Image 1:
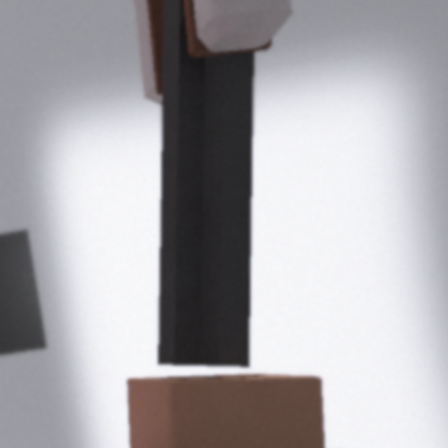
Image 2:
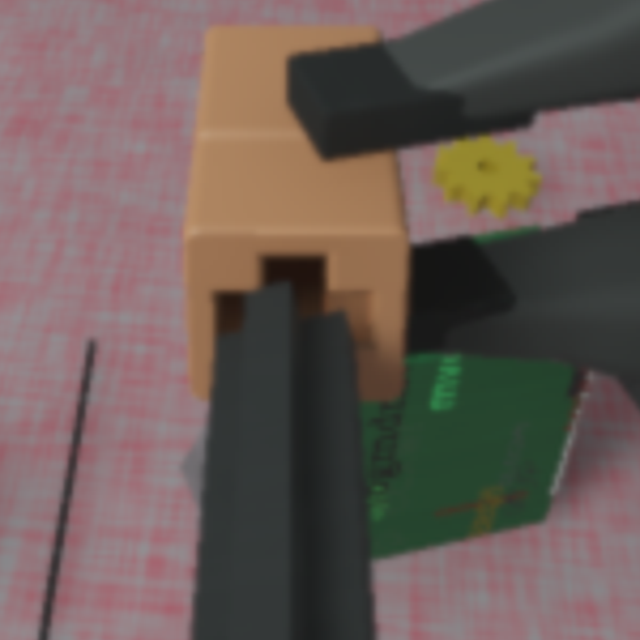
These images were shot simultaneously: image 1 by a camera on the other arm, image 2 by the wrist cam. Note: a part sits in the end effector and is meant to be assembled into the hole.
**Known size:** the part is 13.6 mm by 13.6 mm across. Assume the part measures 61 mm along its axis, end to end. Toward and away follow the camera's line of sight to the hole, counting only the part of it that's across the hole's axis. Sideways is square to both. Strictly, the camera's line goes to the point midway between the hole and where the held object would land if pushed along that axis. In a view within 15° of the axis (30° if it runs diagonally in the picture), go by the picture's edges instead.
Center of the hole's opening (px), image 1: (215, 376)
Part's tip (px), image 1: (203, 367)
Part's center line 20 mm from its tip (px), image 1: (205, 238)
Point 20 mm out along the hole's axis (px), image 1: (209, 246)
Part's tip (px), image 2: (285, 340)
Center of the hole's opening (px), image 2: (296, 320)
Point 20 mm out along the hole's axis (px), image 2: (297, 465)
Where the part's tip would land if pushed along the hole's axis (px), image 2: (285, 331)
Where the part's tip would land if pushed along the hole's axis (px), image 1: (203, 376)
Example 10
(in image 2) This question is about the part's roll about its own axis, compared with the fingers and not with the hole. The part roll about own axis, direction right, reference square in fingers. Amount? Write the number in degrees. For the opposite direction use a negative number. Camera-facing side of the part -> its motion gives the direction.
-15
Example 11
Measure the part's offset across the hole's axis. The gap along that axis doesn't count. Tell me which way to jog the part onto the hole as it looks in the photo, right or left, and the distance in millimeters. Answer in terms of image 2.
Right, 1.1 millimeters
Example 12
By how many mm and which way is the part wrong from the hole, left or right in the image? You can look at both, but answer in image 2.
1.1 mm left
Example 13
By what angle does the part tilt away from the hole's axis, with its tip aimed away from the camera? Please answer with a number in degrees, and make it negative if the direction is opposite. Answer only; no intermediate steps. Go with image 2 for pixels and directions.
4
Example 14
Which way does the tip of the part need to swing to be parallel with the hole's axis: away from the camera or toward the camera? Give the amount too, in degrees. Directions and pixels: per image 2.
4 degrees toward
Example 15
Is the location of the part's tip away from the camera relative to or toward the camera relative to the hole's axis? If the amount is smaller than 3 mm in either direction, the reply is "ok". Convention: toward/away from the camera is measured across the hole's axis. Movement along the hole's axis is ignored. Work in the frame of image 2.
ok
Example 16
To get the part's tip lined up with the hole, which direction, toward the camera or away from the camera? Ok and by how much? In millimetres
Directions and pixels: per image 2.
1.4 mm toward
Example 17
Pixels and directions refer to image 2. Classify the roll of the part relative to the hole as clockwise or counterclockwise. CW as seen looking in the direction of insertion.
Counterclockwise
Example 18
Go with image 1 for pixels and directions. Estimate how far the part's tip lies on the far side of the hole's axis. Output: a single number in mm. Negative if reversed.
0.5
